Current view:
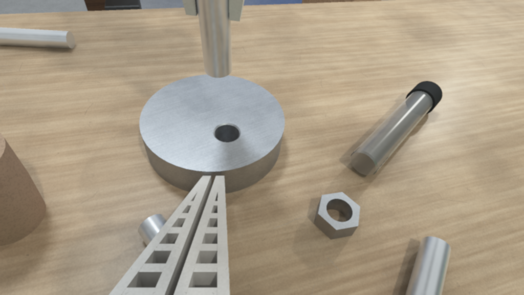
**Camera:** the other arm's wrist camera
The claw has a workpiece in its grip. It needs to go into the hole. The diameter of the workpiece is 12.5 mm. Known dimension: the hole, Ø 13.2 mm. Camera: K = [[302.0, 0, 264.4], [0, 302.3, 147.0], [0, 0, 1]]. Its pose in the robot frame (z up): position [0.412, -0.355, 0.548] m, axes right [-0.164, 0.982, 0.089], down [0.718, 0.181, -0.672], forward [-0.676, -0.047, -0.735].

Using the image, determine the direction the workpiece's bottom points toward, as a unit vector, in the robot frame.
[-0.11, 0.00, -0.99]
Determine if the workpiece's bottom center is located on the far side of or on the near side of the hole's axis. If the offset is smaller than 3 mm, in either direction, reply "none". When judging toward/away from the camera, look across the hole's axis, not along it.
Far side
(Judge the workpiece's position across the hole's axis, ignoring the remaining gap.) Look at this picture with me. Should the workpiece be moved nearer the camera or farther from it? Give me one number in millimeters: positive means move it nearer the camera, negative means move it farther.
+4.9 mm
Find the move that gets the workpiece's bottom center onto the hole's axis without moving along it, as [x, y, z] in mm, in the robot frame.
[3.8, 4.9, 0.0]
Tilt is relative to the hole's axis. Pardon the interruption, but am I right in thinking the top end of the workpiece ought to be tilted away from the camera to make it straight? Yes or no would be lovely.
Yes
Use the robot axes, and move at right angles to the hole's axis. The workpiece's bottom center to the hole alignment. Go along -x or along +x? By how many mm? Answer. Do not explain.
+x, 3.8 mm
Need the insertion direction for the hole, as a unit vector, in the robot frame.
[0.00, 0.00, -1.00]
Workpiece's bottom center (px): (218,68)
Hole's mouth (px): (227,132)
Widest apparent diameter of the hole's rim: 25 px
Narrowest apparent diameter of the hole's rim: 17 px
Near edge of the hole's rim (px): (227,141)
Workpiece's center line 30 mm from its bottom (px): (213,4)
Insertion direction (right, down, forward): [-0.09, 0.67, 0.74]
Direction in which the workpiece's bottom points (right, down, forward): [-0.07, 0.59, 0.80]
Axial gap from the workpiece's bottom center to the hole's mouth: 36.0 mm
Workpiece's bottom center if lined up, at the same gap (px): (226,75)
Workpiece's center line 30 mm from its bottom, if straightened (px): (216,1)
